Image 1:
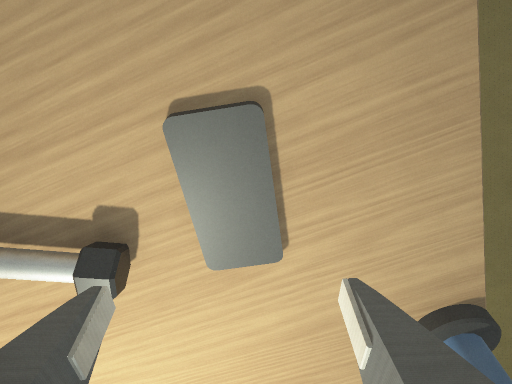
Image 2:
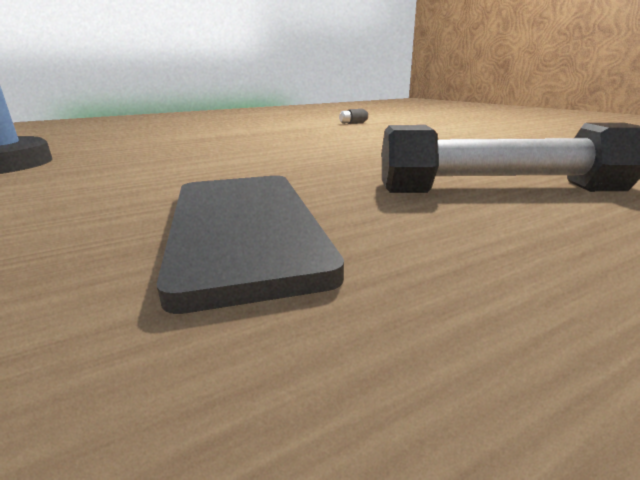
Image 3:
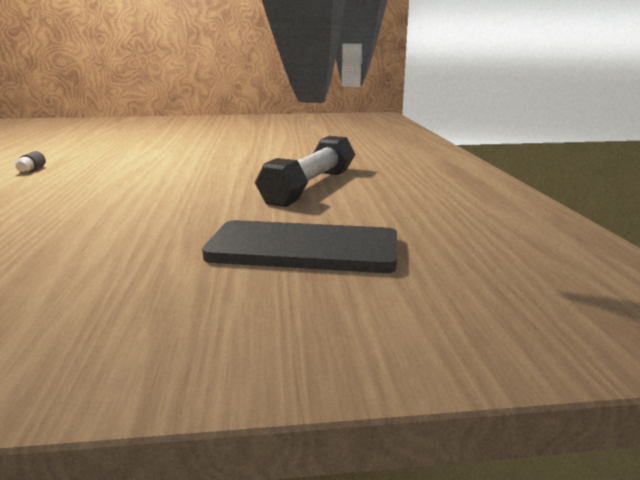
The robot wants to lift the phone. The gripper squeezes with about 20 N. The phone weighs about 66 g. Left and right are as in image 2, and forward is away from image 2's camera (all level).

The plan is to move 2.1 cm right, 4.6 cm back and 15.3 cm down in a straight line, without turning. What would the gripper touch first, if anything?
The table
